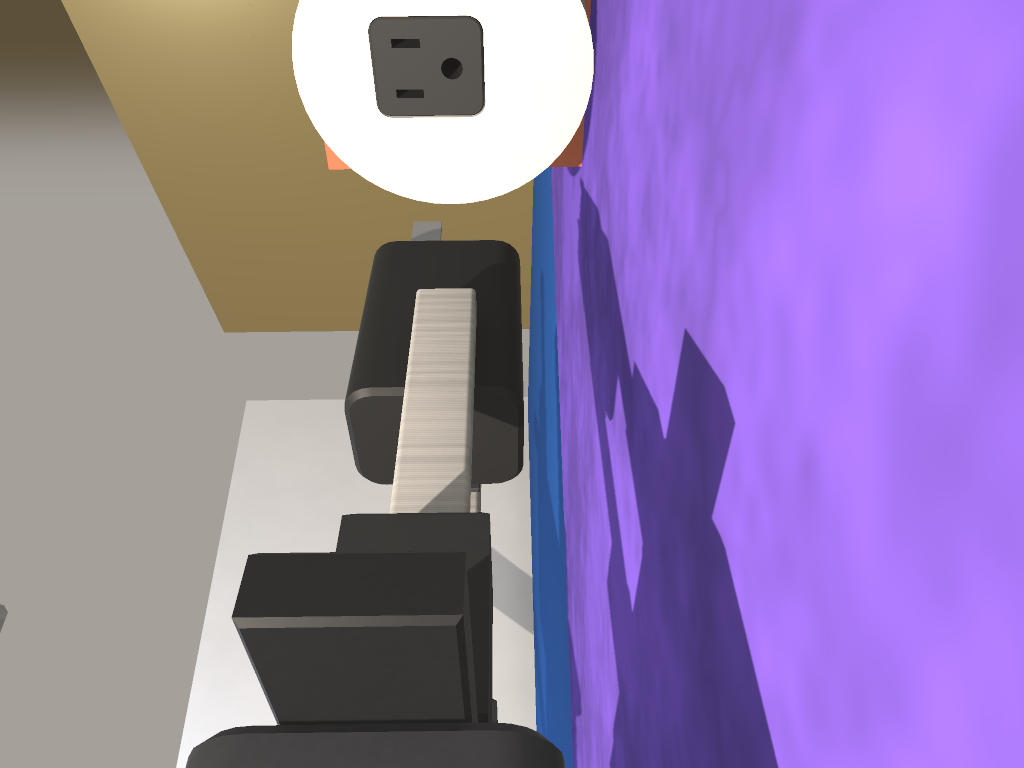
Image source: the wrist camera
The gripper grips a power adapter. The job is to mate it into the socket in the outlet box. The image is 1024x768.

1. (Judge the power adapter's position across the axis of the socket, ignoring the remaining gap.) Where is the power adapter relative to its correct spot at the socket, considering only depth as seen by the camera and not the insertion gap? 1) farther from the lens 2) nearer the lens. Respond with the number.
1
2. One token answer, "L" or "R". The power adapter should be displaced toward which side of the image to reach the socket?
L
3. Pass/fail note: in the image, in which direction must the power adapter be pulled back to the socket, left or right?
Left
